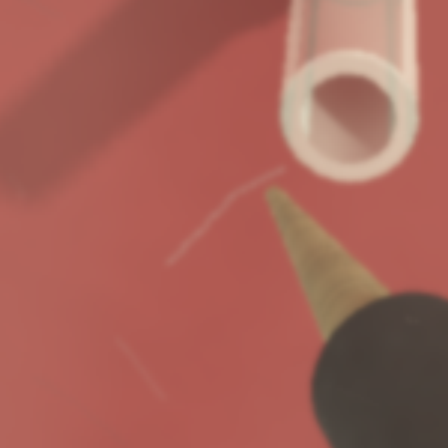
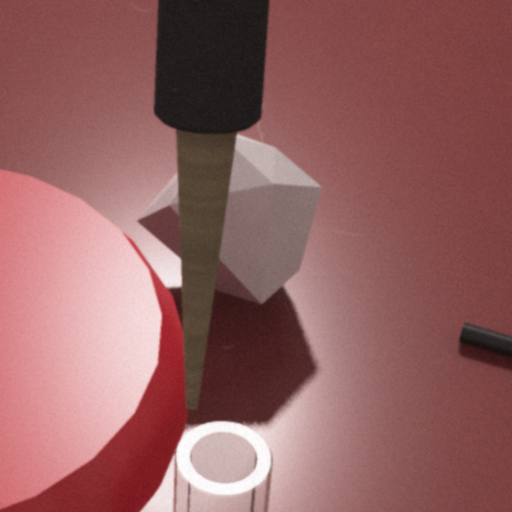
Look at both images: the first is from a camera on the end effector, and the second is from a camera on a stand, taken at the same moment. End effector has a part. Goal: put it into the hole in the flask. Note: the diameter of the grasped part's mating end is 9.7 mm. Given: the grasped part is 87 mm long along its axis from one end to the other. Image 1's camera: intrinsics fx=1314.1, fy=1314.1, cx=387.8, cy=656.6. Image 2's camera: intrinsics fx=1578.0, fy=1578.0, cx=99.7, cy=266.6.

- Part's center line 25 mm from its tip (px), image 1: (328, 274)
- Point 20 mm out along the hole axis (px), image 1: (345, 206)
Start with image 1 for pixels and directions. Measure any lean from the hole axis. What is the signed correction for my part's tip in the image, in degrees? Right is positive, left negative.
15.2°
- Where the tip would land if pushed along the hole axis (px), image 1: (282, 110)
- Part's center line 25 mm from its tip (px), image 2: (199, 267)
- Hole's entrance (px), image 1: (349, 119)
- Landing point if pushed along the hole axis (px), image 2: (188, 482)
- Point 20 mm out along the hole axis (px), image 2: (228, 380)
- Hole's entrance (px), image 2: (223, 457)
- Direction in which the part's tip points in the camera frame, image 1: [-0.29, -0.59, 0.76]
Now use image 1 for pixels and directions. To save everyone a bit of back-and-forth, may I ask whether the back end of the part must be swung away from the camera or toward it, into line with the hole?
Away
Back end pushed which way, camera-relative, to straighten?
Away from the camera.
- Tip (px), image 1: (274, 194)
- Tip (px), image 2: (191, 406)
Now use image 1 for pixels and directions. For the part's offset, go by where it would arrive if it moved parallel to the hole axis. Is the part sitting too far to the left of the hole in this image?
Yes
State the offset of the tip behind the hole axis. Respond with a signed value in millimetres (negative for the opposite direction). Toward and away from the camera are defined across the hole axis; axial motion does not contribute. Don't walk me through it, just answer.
-0.3
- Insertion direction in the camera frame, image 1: [0.00, -0.77, 0.64]
